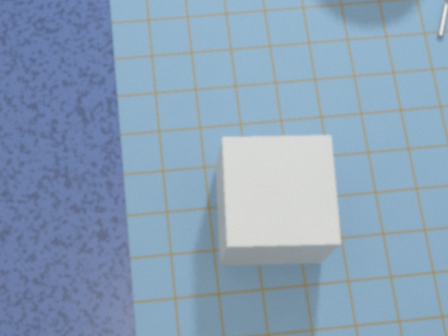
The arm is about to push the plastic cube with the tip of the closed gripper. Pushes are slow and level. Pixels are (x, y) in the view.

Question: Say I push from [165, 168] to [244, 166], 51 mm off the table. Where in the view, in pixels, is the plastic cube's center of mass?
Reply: [273, 202]

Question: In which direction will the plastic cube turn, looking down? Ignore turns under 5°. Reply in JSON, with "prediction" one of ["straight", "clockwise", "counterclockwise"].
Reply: {"prediction": "clockwise"}
